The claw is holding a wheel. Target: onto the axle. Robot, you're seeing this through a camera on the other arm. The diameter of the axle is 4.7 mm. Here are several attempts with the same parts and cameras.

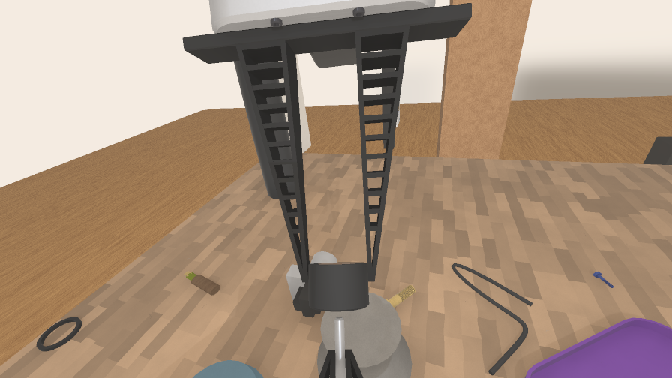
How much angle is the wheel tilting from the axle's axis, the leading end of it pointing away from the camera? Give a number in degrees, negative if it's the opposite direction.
0.0
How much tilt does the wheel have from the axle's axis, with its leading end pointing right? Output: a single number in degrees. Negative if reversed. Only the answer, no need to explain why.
0.0
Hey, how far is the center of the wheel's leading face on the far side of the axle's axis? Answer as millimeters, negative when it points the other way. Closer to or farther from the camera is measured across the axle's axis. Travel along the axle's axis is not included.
0.0

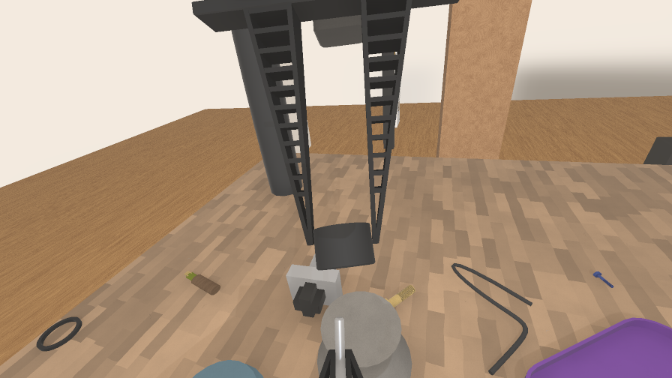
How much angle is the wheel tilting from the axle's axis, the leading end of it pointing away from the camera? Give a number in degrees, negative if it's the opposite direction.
-1.9
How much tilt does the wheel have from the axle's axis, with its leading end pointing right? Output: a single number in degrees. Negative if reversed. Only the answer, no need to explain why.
5.2
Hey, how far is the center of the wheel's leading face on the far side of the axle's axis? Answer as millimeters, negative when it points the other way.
-1.3

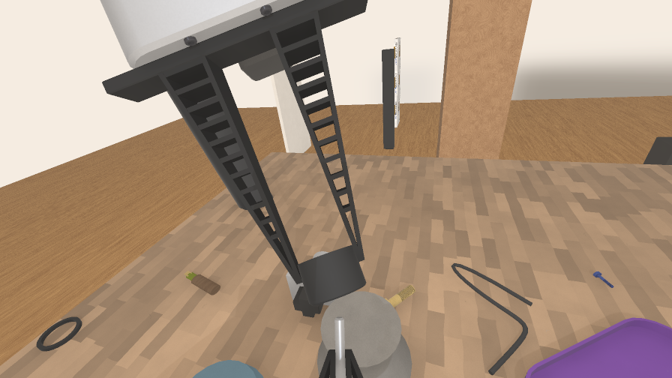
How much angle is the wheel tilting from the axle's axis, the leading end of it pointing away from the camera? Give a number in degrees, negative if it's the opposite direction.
-1.9
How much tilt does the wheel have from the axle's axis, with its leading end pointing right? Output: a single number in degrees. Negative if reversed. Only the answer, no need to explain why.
18.1
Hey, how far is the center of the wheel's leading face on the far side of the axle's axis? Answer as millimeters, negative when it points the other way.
-1.5

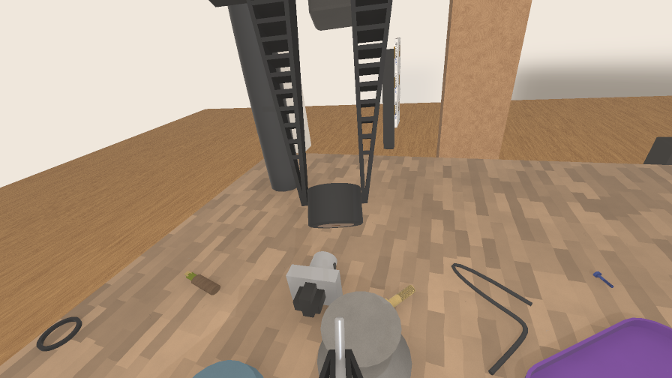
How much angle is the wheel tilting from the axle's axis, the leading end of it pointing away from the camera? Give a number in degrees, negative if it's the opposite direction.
-0.3
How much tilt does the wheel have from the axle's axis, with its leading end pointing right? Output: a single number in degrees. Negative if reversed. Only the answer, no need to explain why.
1.6
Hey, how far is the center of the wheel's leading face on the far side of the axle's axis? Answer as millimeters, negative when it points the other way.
4.3

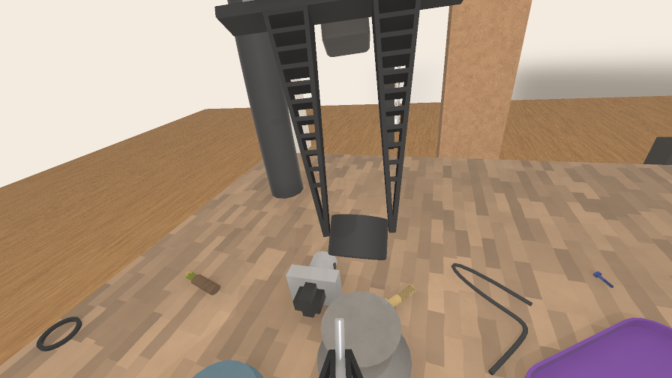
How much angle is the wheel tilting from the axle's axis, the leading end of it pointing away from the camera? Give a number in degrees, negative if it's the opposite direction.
0.4
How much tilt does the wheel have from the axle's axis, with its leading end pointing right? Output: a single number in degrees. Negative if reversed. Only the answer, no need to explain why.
-6.6
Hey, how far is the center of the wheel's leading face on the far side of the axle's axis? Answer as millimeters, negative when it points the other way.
-0.4

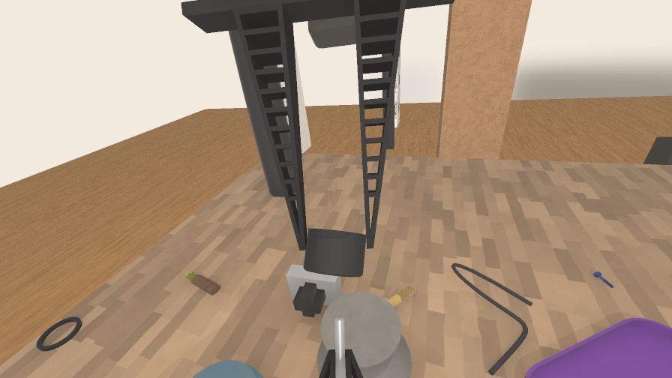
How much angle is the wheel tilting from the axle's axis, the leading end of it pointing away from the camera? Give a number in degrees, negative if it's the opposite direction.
1.2
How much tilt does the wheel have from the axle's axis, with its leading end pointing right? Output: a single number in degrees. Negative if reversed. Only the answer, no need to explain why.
-7.8
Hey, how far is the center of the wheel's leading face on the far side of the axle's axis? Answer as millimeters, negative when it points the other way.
-2.7

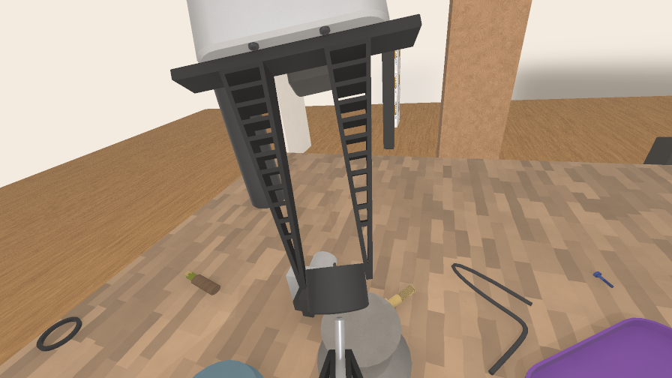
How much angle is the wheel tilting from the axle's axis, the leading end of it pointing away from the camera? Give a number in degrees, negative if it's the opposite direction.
-3.2
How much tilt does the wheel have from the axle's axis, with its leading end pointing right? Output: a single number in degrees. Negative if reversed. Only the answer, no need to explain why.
4.7
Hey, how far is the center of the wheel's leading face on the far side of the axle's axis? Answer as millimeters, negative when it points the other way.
-1.7

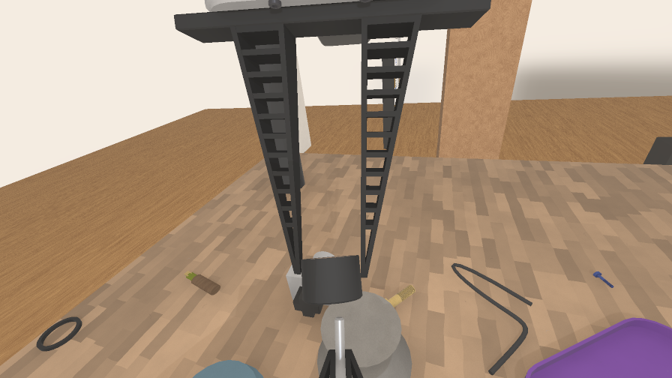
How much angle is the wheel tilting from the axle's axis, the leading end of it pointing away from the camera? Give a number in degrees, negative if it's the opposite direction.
0.2
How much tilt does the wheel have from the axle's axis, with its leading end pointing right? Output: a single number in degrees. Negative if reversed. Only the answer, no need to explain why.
2.9
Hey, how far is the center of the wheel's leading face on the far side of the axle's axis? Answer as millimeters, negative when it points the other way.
0.4
